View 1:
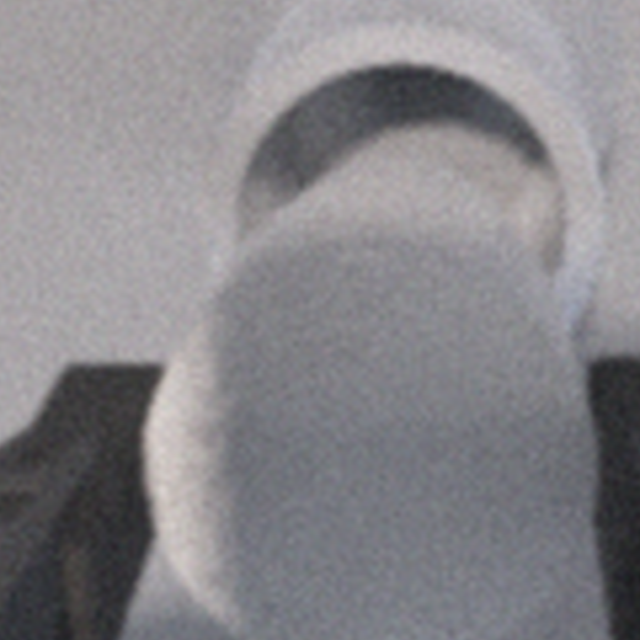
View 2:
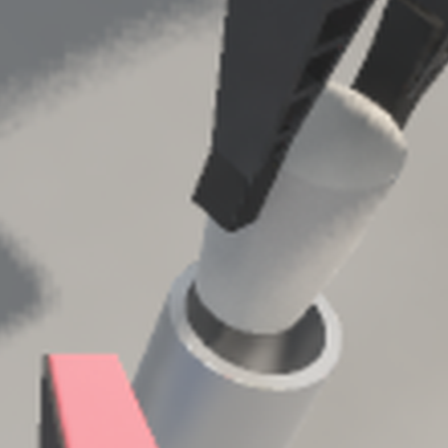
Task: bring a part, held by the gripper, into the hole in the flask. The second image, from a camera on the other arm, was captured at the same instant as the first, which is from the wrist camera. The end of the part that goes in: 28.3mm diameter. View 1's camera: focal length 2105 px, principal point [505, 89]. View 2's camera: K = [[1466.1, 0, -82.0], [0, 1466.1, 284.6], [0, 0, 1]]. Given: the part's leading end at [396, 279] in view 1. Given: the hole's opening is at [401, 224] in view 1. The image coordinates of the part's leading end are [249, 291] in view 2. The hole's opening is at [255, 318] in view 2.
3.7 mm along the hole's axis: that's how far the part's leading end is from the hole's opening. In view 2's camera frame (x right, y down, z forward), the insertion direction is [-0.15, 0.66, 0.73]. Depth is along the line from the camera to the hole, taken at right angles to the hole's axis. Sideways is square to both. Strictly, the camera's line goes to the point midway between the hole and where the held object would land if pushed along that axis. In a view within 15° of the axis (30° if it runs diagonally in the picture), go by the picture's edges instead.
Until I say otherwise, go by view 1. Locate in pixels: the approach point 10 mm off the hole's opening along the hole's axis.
[398, 255]

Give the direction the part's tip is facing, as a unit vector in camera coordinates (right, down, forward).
[-0.01, -0.20, 0.98]

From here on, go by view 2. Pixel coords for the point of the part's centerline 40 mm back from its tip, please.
[318, 142]

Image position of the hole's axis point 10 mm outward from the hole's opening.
[272, 284]

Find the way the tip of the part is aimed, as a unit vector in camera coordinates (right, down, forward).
[-0.15, 0.67, 0.73]

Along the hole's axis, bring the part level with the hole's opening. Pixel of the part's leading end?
[243, 304]

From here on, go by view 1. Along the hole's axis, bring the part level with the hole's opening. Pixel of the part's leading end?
[398, 267]

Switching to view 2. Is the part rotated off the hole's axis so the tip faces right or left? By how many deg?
right, 0.2°

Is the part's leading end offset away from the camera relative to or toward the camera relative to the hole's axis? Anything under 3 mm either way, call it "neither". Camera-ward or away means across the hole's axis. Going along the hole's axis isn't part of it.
neither

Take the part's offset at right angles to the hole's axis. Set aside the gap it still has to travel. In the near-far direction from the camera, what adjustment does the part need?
Move it nearer the camera.
